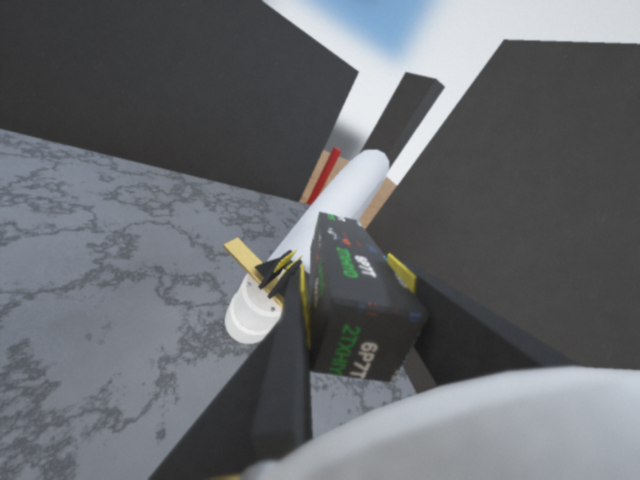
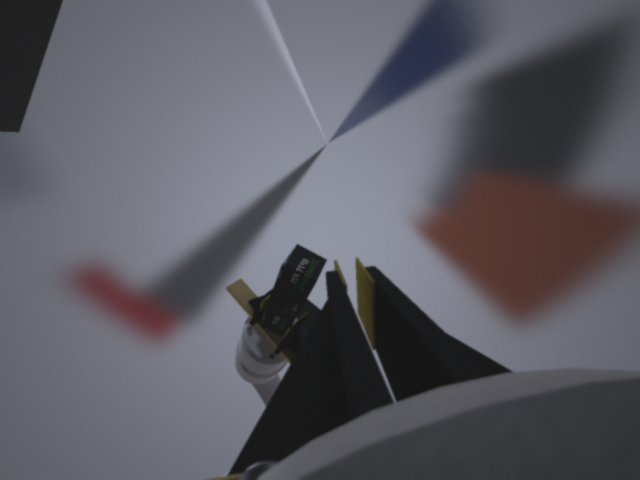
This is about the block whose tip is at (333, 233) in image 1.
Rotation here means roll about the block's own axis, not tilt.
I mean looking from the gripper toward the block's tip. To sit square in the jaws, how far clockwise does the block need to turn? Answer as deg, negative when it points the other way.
-19
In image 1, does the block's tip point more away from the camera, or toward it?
away
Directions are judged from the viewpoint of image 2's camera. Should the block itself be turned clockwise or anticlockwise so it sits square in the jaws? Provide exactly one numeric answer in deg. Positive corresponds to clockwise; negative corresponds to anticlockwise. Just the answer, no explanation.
19
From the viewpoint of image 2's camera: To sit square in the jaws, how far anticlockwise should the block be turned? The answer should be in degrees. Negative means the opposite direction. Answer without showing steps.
-19
